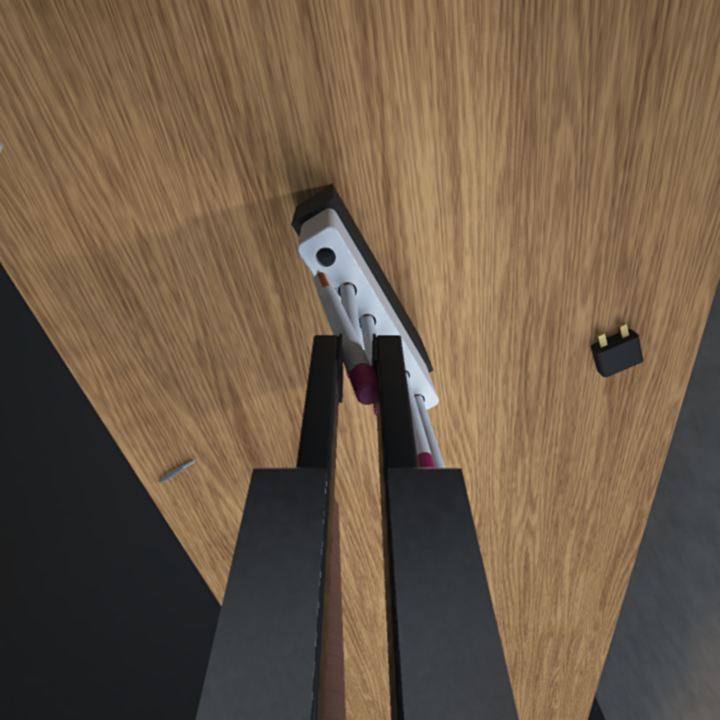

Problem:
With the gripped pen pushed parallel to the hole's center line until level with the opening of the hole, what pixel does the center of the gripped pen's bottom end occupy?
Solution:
(317, 266)
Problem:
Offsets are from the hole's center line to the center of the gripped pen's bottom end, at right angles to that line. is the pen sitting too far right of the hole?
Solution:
no
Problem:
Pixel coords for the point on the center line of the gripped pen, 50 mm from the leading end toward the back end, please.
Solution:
(329, 299)
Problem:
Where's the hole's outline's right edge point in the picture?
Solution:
(335, 257)
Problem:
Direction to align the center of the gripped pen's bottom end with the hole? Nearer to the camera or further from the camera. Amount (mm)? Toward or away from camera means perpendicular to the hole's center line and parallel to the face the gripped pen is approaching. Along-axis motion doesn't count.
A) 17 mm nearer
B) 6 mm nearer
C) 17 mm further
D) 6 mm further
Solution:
B
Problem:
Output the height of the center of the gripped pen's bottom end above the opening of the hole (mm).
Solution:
9 mm
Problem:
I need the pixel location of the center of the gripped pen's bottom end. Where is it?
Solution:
(317, 271)
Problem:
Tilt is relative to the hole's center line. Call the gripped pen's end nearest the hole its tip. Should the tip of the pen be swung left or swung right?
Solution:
It should be swung right.
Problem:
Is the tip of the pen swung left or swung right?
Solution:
It's swung left.
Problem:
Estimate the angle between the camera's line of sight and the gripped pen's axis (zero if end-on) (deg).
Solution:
18°
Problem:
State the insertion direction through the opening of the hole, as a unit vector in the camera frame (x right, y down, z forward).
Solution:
[-0.06, -0.53, 0.85]
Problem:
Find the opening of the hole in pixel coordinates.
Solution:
(325, 257)
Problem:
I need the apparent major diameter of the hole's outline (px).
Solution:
20 px
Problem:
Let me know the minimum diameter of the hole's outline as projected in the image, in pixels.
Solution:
20 px
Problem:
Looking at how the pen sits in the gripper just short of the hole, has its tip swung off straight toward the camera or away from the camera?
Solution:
Its tip has swung 3° away from the camera.
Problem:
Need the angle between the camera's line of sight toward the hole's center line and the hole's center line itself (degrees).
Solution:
18°
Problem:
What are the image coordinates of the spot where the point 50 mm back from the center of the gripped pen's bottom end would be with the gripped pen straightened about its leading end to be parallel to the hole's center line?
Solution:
(316, 303)
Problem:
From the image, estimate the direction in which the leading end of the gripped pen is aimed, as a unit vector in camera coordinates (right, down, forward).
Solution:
[-0.21, -0.48, 0.85]
